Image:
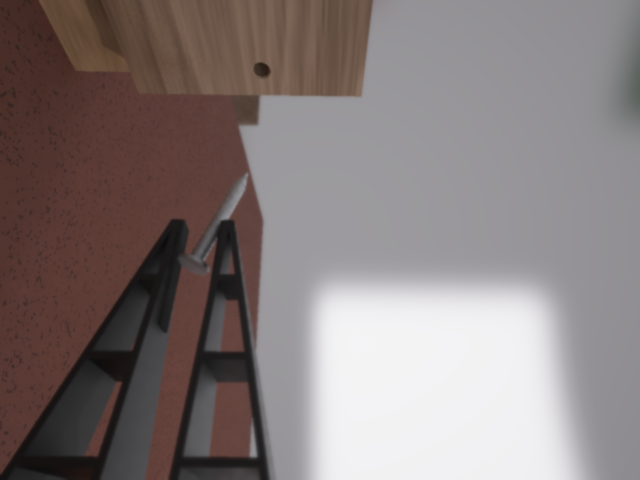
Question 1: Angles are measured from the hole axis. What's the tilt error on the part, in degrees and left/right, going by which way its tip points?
18° right

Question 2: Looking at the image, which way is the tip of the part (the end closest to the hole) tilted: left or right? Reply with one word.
right

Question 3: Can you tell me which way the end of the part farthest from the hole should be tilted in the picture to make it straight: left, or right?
Right

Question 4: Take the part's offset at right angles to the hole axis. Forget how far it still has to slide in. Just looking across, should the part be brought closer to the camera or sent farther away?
farther away

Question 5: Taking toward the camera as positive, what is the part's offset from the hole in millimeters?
2.5 mm
